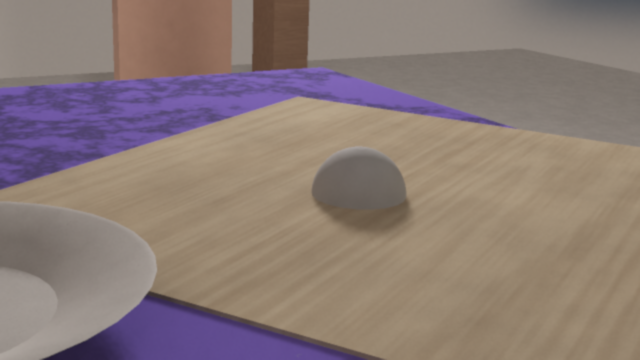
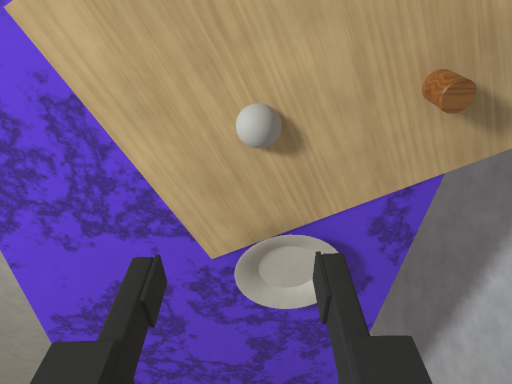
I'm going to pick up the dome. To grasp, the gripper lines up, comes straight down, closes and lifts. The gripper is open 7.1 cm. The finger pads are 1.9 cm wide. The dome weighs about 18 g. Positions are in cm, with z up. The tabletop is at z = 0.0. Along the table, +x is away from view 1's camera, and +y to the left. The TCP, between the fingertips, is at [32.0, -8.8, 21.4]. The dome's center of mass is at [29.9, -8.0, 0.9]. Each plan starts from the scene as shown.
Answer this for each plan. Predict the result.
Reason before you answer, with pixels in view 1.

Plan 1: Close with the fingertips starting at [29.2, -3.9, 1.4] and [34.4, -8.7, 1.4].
Open fingertips: [279, 169] and [369, 145]
Their height above the table: 1.4 cm
Way in: clear.
The fingers overlap it by 0.5 cm from their tips.
They meet a corner or a slope.
That's too steep for friction to hold.
Answer: It slips out as the fingers close.

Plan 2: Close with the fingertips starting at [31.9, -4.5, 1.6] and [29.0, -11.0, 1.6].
Open fingertips: [292, 151] and [420, 172]
Their height above the table: 1.6 cm
Way in: clear.
The fingers overlap it by 0.8 cm from their tips.
They meet a corner or a slope.
That's too steep for friction to hold.
Answer: It slips out of the fingers as they lift.
